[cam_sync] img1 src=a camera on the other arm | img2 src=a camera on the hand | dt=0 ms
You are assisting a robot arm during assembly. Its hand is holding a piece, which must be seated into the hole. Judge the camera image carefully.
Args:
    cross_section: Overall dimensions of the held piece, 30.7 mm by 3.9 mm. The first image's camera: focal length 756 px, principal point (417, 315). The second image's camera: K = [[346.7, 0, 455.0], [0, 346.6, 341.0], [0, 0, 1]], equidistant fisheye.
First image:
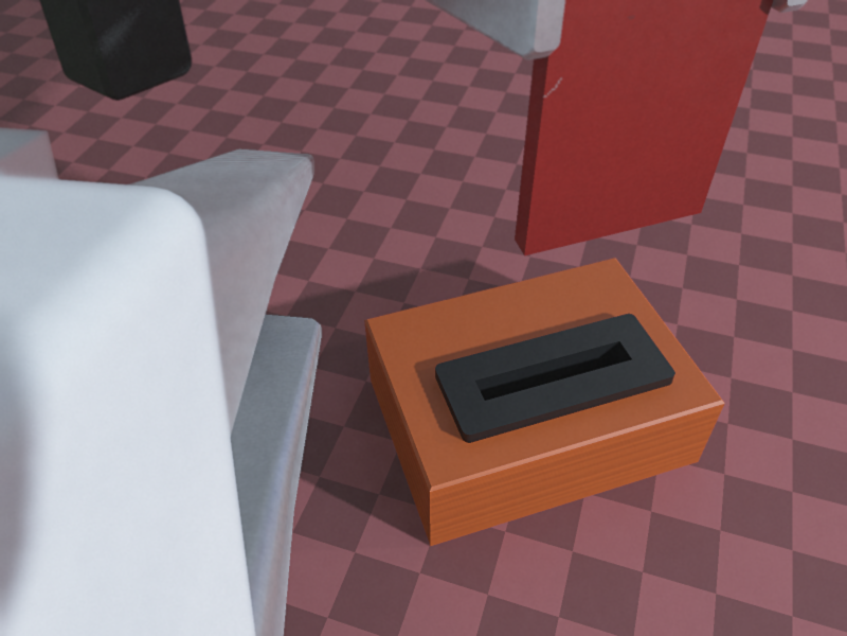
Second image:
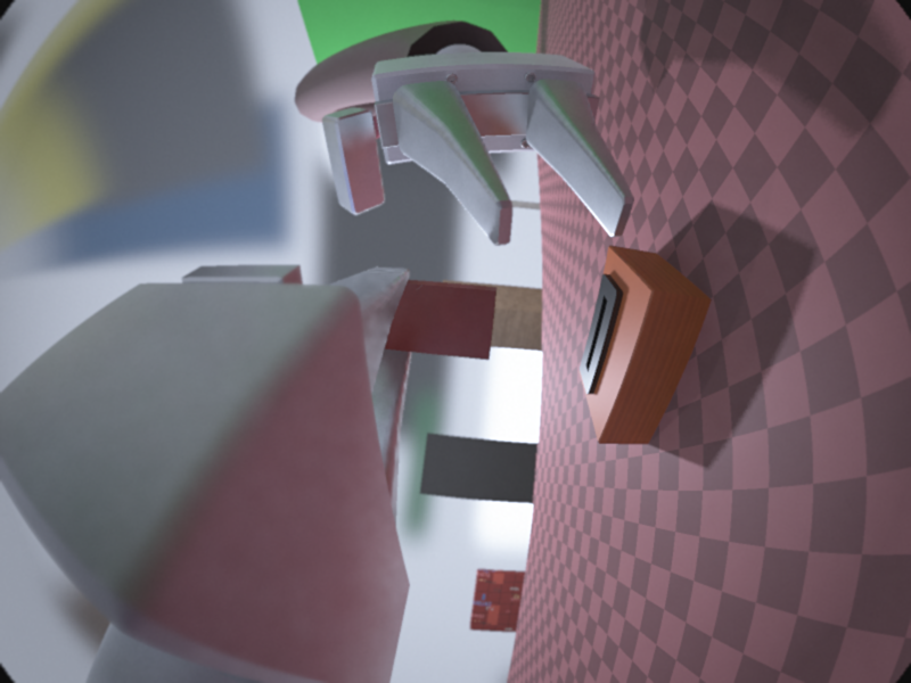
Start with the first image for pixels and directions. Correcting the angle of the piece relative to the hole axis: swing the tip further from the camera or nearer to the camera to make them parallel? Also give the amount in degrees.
nearer, 1.2 deg
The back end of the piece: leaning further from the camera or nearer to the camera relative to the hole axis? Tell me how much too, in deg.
nearer, 1.2 deg
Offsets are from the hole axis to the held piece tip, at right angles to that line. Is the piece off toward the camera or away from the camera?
toward the camera
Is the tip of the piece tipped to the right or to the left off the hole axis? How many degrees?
left, 0.5 deg
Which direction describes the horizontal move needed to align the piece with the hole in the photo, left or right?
Left
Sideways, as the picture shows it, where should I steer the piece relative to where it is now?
Further left
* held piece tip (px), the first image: (608, 227)
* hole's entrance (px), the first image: (554, 370)
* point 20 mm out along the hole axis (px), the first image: (566, 300)
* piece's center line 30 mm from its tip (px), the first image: (648, 50)
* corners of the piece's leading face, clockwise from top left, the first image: (514, 240), (687, 199), (700, 213), (524, 257)
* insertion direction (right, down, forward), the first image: [0.02, 0.69, 0.73]
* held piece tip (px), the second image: (493, 325)
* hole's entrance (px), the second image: (596, 335)
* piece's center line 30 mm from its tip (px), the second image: (417, 317)
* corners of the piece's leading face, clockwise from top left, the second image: (496, 287), (496, 291), (489, 360), (489, 355)
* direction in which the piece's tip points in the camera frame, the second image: [0.99, 0.10, -0.09]
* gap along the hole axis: 40 mm
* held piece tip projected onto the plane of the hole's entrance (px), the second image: (592, 334)
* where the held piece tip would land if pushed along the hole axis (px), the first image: (575, 384)
